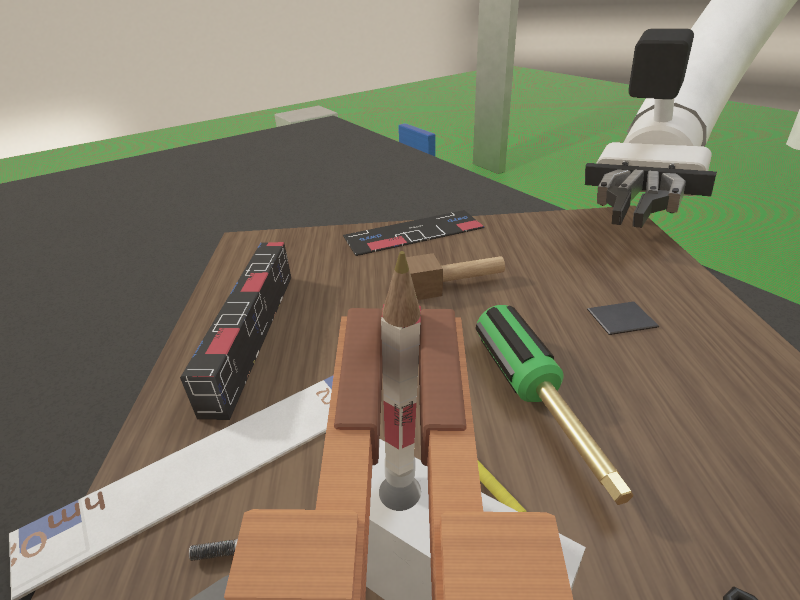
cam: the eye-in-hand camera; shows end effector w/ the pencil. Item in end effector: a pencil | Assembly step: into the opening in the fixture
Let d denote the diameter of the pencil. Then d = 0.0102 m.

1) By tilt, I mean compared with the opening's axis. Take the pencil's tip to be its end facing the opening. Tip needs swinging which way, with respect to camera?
Toward the camera.

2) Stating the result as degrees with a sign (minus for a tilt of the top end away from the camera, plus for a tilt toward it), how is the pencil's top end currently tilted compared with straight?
+9°

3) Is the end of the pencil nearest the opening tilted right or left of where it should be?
left

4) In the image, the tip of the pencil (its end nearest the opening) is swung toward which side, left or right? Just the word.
left

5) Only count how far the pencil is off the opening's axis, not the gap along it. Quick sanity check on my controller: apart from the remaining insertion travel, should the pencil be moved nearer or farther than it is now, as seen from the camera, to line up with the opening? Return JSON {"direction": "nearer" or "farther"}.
{"direction": "nearer"}

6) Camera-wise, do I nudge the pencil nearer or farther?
nearer

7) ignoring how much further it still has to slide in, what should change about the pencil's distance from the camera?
make it closer
